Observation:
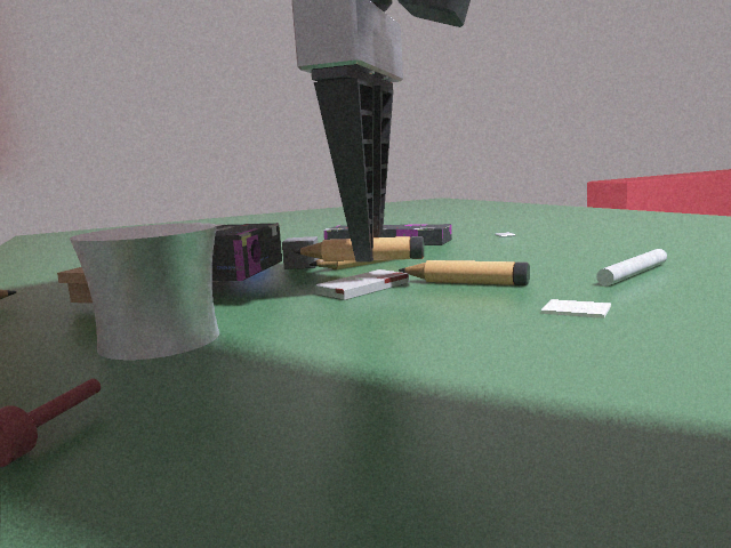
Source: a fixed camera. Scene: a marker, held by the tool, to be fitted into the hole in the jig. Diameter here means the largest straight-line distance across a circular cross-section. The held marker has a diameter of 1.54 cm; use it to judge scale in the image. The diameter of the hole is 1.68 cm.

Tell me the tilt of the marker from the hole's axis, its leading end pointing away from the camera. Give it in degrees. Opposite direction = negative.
-4
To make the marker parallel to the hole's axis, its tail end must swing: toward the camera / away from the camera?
Toward
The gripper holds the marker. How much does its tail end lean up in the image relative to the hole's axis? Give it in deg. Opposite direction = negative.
0
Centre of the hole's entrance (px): (255, 251)
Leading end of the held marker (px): (293, 251)
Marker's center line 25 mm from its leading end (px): (328, 250)
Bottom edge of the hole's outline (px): (256, 262)
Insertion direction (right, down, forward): [-0.97, 0.01, 0.23]
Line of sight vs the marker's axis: 73°
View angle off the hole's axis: 66°
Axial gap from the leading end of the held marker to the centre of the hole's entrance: 28.3 mm
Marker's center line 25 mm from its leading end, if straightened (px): (327, 250)
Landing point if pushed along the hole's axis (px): (256, 252)
